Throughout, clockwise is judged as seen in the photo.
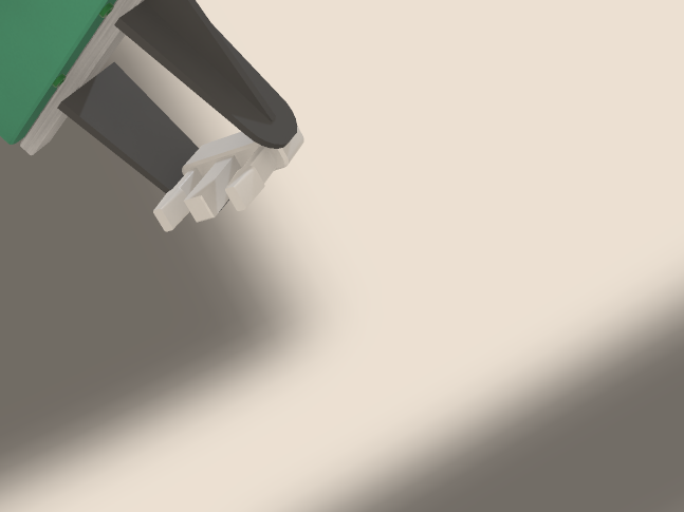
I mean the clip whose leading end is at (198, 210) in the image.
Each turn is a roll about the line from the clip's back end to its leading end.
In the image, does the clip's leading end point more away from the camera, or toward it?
Toward
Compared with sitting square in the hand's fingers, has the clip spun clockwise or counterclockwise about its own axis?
Clockwise
